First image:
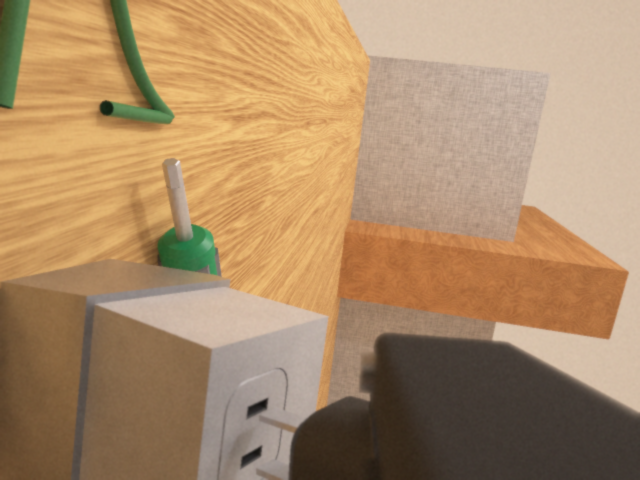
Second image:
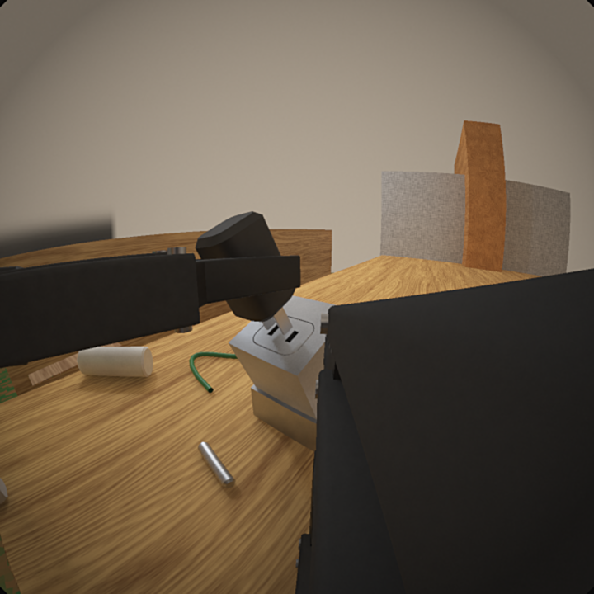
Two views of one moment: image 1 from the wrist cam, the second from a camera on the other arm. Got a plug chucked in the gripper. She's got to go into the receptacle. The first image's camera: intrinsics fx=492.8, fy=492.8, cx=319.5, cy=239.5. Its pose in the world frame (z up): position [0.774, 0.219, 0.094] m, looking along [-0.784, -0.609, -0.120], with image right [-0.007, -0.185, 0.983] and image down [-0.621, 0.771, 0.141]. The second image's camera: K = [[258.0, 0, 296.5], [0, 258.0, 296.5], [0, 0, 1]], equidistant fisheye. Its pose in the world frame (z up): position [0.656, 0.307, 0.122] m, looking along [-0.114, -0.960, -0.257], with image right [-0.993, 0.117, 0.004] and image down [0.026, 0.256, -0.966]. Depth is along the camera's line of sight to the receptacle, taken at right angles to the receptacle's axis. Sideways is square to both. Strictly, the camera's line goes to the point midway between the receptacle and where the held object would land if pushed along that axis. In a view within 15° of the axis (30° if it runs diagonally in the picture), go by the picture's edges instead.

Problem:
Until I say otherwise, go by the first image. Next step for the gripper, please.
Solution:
Swing the plug's rear end 4 deg down in the image and 5 deg farther from the camera, pivoting on its leading end. Move the plug 0.7 mm farther from the camera. Then slide it straight in.
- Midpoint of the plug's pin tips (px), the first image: (265, 439)
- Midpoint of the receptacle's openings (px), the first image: (254, 432)
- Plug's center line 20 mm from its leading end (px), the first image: (334, 465)
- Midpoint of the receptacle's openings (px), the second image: (282, 333)
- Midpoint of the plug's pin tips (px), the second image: (279, 328)
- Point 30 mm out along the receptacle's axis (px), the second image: (263, 285)
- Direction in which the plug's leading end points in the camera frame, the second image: [0.36, 0.79, 0.50]
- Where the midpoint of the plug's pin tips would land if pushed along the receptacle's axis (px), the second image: (281, 334)
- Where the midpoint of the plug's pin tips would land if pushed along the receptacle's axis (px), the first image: (252, 433)
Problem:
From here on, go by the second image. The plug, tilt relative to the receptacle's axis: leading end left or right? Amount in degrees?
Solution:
Right, 5 deg
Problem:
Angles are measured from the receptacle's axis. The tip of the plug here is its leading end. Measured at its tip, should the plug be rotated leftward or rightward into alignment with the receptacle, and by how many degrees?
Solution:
Leftward, 5°
